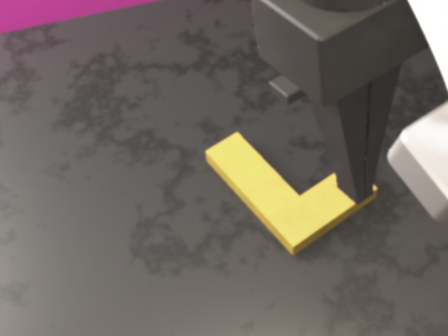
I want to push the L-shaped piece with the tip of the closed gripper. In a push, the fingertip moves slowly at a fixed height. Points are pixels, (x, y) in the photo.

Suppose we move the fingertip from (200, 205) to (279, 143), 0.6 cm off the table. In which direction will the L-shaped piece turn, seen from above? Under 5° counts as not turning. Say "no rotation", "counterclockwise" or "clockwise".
clockwise
